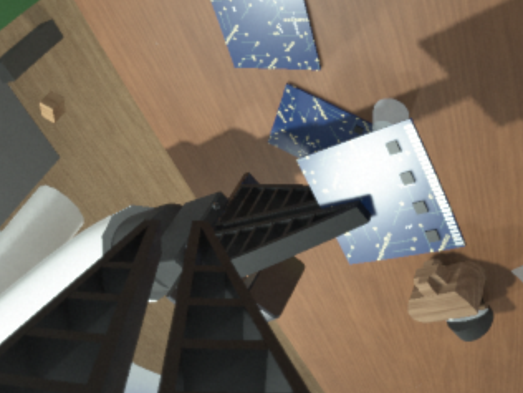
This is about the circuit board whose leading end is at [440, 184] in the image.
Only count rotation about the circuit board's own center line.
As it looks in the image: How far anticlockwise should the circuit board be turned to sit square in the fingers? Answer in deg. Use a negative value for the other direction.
19.4
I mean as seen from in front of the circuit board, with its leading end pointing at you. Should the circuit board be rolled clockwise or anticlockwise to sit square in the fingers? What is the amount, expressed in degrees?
anticlockwise, 19.4°
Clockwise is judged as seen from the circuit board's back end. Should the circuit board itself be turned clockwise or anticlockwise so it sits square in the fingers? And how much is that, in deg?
clockwise, 19.4°
